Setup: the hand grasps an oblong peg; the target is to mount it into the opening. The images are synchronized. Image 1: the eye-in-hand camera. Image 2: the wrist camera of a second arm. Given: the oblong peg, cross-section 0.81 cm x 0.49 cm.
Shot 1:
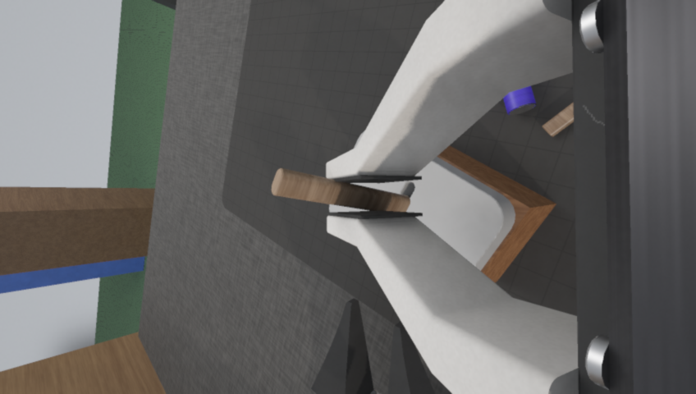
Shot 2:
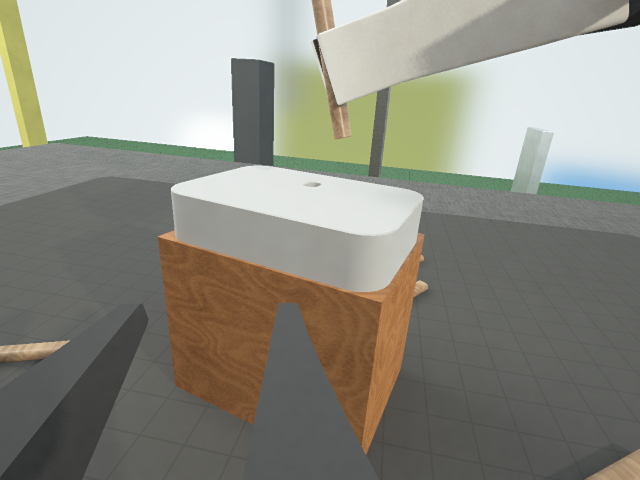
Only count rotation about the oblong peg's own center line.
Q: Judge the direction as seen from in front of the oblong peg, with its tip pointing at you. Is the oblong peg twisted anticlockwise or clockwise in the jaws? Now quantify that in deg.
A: 30 degrees anticlockwise

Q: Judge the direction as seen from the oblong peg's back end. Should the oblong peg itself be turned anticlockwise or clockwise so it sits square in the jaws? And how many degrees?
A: 30 degrees anticlockwise

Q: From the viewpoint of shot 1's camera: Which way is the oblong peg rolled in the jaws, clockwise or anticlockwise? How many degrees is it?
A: 30 degrees clockwise
